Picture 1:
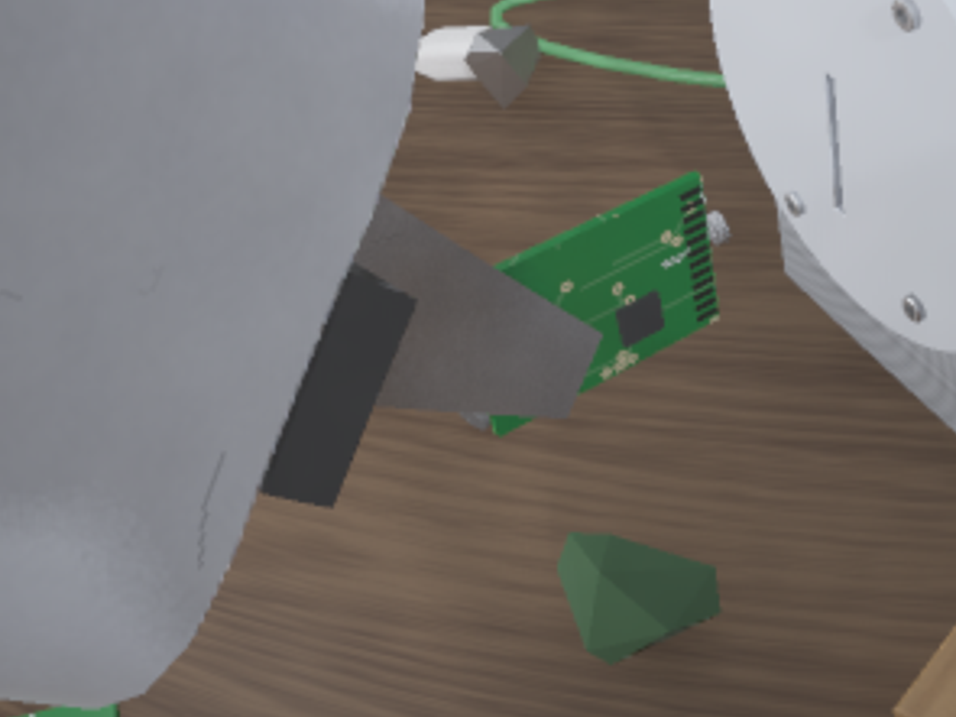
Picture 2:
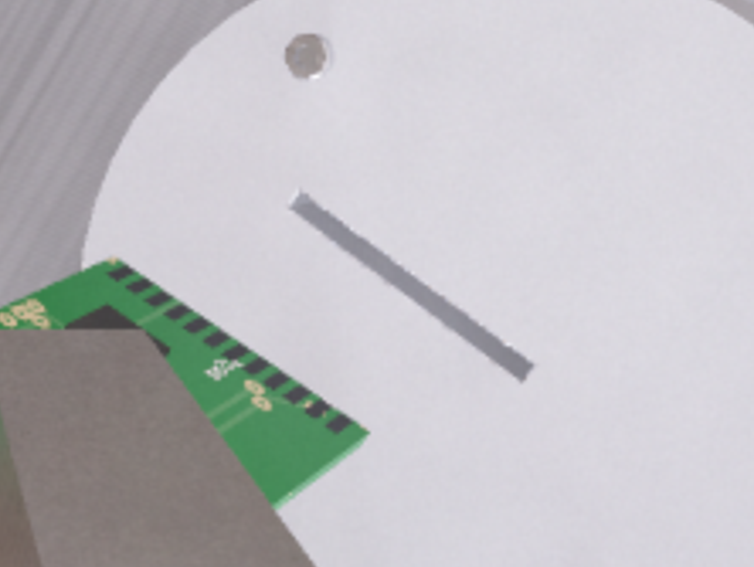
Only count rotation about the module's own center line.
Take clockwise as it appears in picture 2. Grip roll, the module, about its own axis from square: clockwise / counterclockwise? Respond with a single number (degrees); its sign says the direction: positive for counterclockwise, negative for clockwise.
-4
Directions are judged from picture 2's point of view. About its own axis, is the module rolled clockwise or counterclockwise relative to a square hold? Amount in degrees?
Clockwise, 4°
